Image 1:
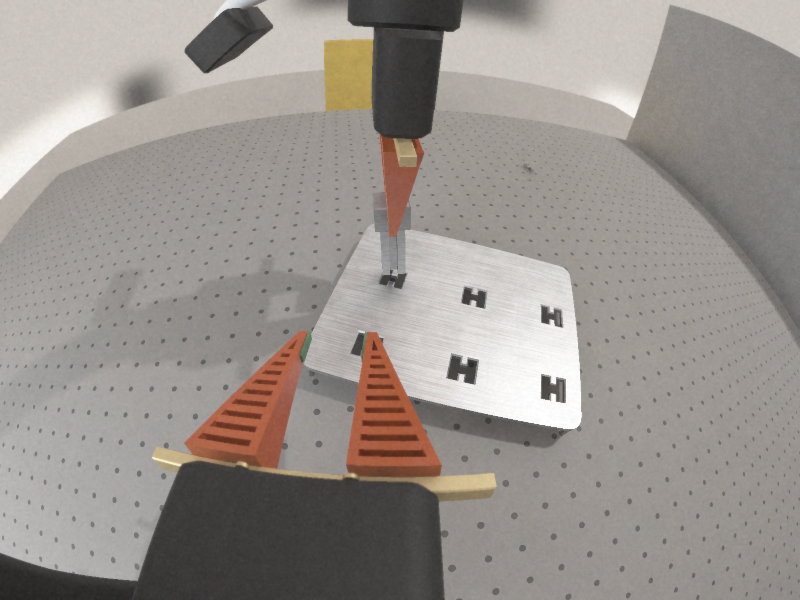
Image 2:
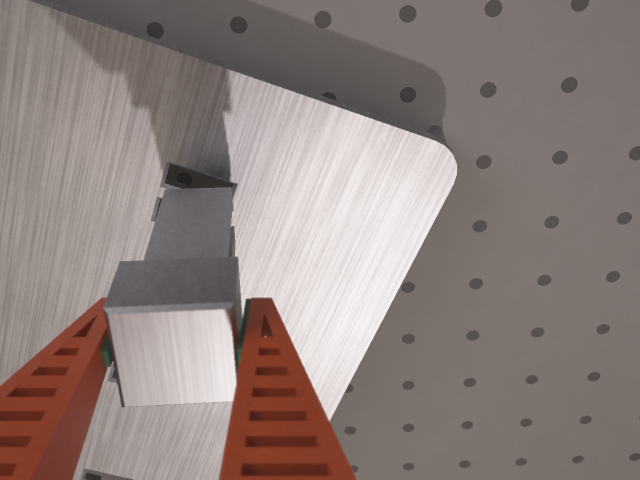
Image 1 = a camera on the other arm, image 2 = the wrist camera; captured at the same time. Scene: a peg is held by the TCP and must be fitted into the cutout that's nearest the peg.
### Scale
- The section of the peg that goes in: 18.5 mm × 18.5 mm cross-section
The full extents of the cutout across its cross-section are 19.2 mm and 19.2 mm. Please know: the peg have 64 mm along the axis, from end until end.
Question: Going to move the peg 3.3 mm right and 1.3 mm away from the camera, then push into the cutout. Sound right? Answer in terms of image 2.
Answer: Not yet. That move goes the wrong way. Tilt the peg's rear end 2.7° left and 5.1° away from the camera, pivoting on its leading end. Twist it 20.1° clockwise, as seen from its rear end. Shift the peg 3.3 mm left and 1.3 mm away from the camera. Then guide it straight in.
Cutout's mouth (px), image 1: x=393, y=277
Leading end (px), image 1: x=393, y=267
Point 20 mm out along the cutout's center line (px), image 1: x=394, y=260
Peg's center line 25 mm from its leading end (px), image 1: x=392, y=243
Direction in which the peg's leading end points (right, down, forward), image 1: [0.01, 0.69, 0.73]
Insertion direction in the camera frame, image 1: [-0.07, 0.64, 0.77]
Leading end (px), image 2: x=201, y=217
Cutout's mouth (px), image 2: x=193, y=202
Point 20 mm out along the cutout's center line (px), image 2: x=181, y=238
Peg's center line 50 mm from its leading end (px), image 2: x=182, y=319
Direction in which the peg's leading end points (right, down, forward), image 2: [-0.07, -0.48, 0.87]
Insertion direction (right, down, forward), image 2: [0.00, -0.54, 0.84]
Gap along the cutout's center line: 8.9 mm
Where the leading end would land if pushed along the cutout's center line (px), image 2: x=205, y=202
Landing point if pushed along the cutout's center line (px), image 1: x=392, y=274
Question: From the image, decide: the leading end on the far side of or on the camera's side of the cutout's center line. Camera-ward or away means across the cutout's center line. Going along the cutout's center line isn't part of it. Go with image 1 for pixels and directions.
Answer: Far side
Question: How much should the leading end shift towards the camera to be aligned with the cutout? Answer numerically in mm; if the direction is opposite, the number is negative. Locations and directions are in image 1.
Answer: 3.5
